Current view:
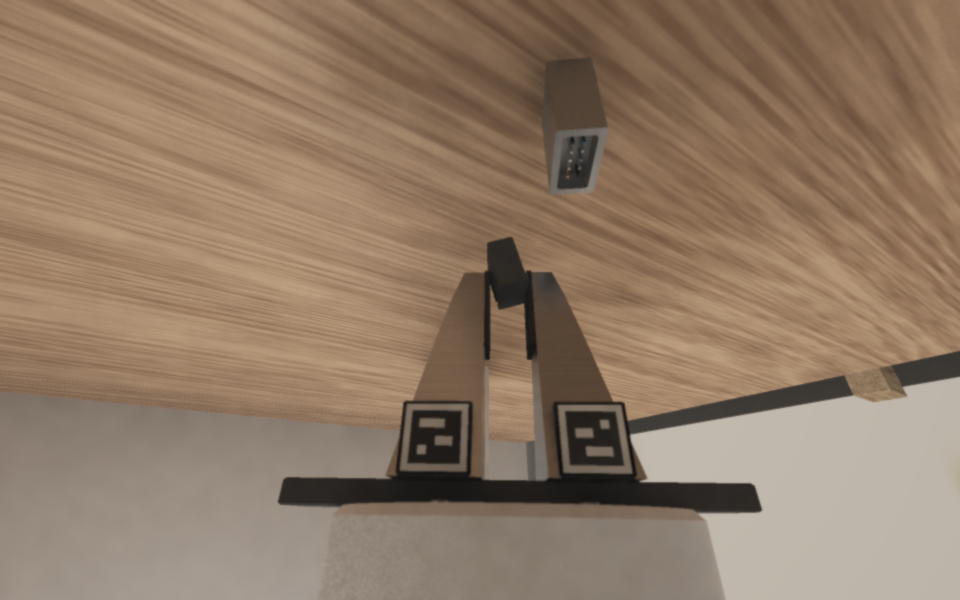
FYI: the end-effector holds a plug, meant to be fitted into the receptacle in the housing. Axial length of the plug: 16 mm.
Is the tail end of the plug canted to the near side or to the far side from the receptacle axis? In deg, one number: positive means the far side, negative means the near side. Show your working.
Leading end at (499, 253)
10 mm back along its center line: (507, 279)
If it were straight, that would be at (499, 278)
The difference has a component of 2.1 px to the far side
At about 1.64 px/mm, that's 2.1 / 1.64 = 1.3 mm
Its tail end leans asin(1.3 / 10) = 7° that way, so its leading end points to the near side
=> 7
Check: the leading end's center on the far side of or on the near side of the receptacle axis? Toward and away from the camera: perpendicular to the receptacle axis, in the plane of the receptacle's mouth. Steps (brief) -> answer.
Leading end at (499, 253), receptacle at (576, 164)
Gap along the axis ≈ 9.5 mm
Pushed straight in, it lands at (498, 230)
Its miss has a component of 55.8 px to the far side
Scale that way ≈ 2.21 px/mm
Offset = 55.8 / 2.21 = 25.2 mm
=> Far side
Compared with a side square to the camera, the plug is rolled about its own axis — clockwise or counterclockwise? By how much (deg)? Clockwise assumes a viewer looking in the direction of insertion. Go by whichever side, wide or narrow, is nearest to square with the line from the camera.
10 degrees clockwise
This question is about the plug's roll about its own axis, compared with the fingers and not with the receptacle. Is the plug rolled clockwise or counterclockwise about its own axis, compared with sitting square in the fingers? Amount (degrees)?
1 degree clockwise
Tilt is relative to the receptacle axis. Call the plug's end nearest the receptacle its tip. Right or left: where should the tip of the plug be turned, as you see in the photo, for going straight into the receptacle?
right
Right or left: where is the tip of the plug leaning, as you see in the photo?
left
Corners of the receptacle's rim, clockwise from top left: (563, 137), (599, 134), (587, 187), (556, 189)
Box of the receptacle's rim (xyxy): [556, 134, 599, 189]
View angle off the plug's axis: 61 degrees
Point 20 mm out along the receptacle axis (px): (585, 220)
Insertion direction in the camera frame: [0.00, -0.88, 0.48]
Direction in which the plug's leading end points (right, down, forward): [-0.26, -0.88, 0.39]
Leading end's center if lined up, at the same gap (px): (580, 189)
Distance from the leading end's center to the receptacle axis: 35.8 mm
